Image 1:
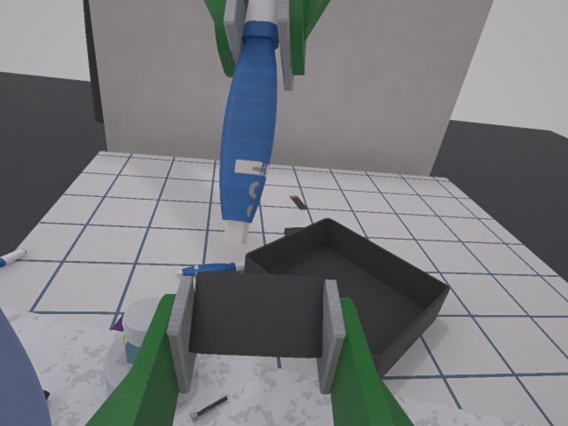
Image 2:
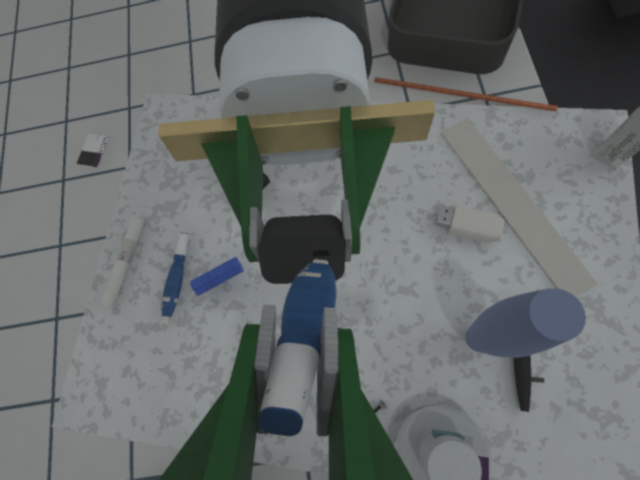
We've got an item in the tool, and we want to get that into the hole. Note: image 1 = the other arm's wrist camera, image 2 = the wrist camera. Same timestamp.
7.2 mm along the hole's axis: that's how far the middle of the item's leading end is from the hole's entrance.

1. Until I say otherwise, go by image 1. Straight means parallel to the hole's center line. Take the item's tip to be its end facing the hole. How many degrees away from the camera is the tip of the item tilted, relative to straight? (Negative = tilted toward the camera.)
11°
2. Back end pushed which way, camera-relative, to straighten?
Away from the camera.
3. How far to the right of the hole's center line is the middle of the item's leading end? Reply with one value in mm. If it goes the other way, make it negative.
-0.1
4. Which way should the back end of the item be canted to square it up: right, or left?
It should be canted left.
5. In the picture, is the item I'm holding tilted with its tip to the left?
Yes
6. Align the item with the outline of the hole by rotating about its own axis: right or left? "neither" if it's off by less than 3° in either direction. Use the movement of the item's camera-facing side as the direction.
Right
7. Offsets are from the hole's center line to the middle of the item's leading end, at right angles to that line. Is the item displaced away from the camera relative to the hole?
No
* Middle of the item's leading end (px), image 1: [234, 243]
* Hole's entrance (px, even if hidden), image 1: [232, 275]
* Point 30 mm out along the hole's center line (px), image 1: [242, 151]
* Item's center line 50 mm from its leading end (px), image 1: [261, 31]
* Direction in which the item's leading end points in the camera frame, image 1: [-0.12, 0.99, -0.08]
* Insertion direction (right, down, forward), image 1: [-0.04, 0.97, -0.25]
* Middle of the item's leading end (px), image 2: [320, 262]
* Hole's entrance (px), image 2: [320, 253]
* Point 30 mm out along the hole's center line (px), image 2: [319, 311]
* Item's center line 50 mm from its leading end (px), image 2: [297, 355]
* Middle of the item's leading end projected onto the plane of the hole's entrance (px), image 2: [320, 251]
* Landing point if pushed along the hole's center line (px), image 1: [231, 275]
